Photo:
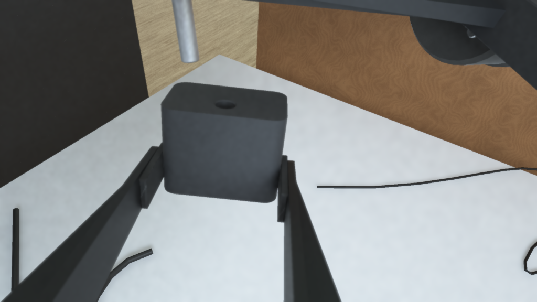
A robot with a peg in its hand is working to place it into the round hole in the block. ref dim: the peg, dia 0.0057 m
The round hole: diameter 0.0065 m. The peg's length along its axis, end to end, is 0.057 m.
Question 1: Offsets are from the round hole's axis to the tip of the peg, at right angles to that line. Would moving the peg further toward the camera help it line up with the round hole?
Yes
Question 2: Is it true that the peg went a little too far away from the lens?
Yes
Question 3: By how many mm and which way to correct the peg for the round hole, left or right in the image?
11.2 mm right
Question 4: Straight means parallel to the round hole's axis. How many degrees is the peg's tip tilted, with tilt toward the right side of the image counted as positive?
8.4°
